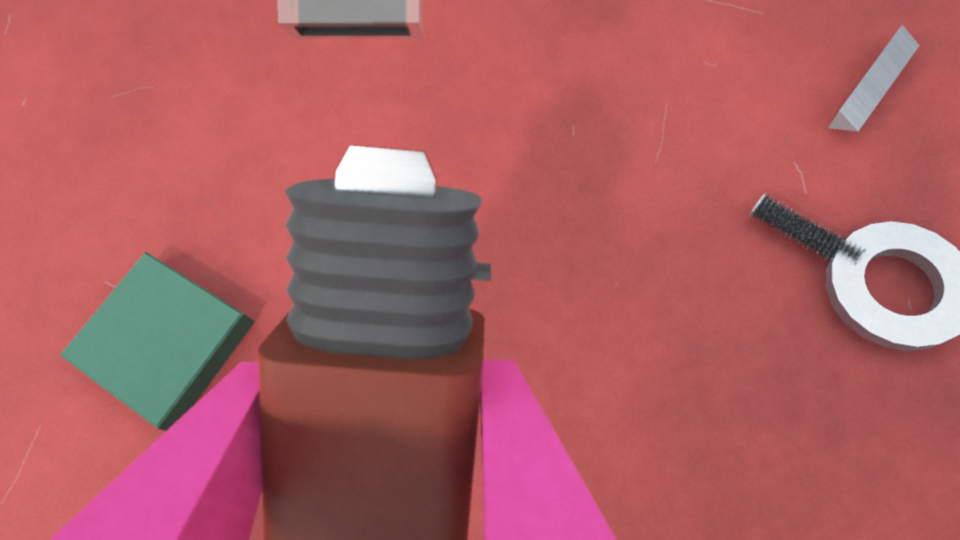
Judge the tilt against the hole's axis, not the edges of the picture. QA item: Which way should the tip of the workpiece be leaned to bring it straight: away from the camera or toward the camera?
The tip should be leaned 15° away from the camera.
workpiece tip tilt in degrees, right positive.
2
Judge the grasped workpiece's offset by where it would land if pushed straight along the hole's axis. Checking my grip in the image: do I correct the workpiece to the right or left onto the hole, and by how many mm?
Left, 4.6 mm
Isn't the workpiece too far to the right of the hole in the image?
Yes
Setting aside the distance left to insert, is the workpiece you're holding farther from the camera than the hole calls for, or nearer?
Farther
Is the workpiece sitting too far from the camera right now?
Yes
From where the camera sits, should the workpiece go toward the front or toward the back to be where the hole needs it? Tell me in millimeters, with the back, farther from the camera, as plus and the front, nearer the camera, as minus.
-0.7 mm
